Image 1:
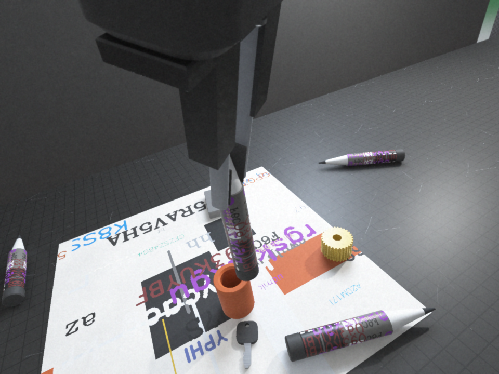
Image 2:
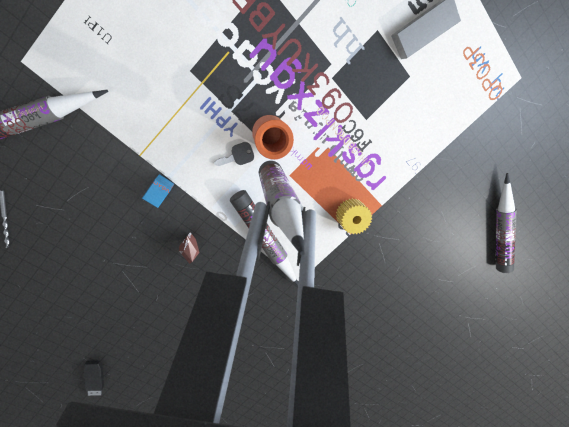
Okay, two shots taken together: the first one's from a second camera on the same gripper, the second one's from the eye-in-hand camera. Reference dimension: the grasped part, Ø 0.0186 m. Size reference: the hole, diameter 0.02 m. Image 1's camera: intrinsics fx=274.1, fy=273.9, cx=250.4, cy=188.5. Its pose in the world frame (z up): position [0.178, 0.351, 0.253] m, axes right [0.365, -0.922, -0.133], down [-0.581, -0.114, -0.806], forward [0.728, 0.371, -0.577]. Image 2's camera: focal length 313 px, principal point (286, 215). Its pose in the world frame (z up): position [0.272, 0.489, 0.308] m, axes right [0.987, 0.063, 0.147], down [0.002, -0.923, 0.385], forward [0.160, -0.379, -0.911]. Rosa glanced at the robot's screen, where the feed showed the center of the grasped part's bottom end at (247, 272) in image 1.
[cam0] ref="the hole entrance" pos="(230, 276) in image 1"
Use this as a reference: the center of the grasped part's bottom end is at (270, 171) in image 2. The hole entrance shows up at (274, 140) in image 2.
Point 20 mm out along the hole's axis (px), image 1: (226, 262)
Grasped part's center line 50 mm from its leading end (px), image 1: (237, 226)
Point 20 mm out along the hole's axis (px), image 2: (277, 144)
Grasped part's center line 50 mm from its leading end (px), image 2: (278, 192)
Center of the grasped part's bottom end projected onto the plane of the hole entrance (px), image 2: (267, 165)
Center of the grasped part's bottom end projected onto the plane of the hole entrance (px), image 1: (251, 287)
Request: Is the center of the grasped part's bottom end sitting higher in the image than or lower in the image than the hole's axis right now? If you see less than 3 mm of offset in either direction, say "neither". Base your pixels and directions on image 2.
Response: Lower
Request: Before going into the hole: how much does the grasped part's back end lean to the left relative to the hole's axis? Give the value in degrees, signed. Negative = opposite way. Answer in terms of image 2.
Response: 0.0
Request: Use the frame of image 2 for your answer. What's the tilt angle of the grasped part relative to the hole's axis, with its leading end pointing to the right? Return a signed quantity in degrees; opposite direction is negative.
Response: 0.0
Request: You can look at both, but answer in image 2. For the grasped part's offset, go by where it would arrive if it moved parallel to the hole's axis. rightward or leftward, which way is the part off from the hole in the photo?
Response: leftward
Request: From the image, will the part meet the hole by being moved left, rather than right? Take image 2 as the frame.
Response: No
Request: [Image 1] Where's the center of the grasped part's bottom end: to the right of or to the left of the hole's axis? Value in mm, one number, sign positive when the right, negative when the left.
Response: 15
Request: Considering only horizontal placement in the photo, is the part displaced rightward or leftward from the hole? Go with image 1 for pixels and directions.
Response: It's displaced rightward.
